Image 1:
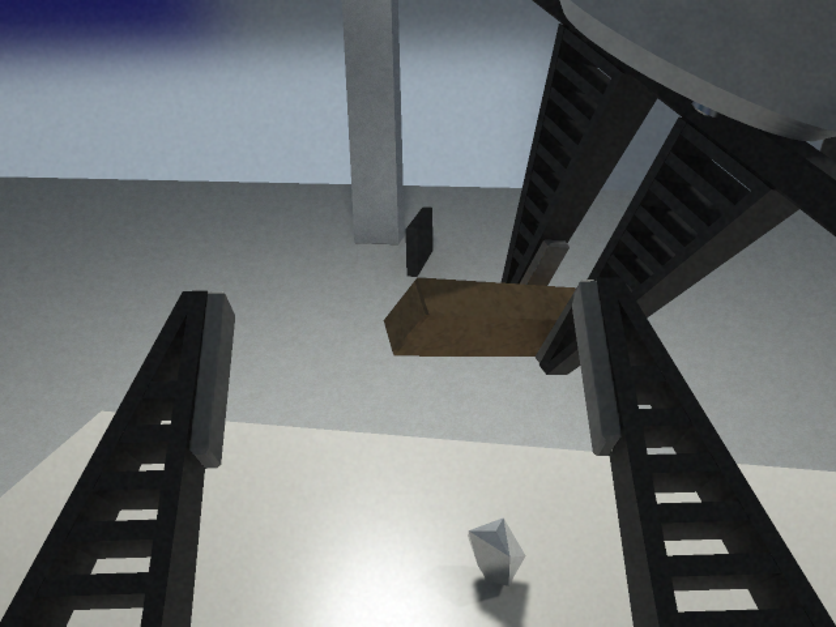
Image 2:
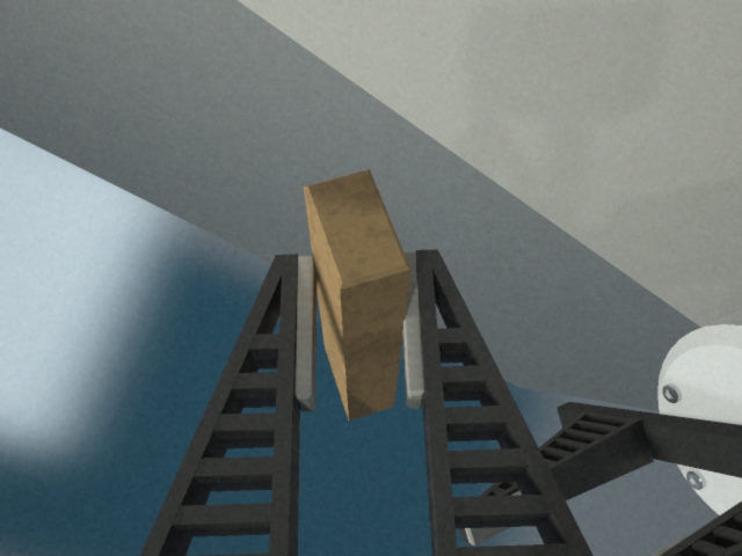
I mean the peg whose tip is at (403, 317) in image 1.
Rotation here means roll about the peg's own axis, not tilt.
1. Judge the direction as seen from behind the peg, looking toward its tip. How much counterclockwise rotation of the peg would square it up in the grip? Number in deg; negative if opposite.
-17

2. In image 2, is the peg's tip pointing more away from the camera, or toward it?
away

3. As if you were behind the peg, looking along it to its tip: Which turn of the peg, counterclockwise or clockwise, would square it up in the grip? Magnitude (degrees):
17° clockwise

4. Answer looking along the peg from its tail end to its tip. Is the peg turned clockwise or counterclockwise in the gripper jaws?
counterclockwise
